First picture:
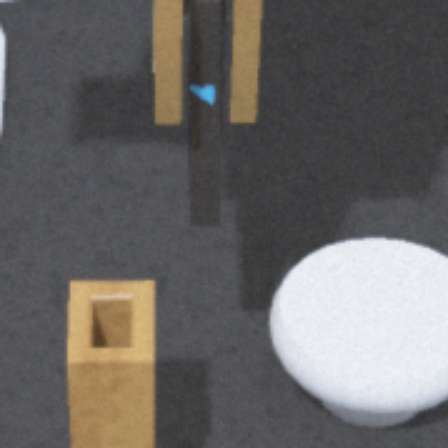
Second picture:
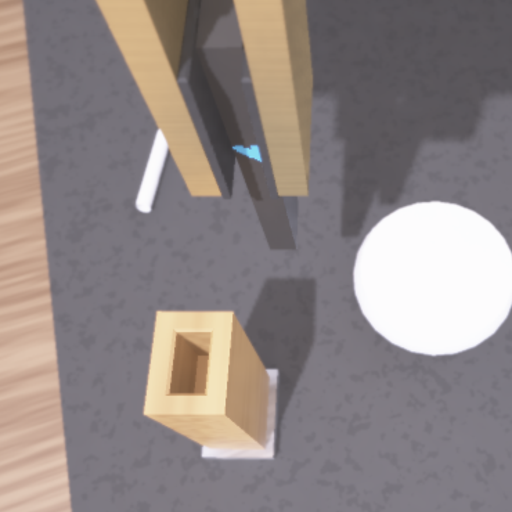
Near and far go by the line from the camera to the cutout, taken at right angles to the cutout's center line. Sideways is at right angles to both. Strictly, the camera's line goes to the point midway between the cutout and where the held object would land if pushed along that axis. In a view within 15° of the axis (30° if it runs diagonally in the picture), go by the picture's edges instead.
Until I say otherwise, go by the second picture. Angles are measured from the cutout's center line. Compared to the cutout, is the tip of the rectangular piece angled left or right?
Right.
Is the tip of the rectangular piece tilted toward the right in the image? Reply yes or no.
yes
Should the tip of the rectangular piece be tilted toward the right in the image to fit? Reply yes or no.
no
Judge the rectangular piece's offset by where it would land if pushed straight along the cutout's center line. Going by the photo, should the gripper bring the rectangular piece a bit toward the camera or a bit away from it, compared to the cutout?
A bit toward the camera, 14.8 mm.
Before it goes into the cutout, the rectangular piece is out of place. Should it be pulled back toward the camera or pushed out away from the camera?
Pulled back
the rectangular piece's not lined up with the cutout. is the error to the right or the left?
to the right
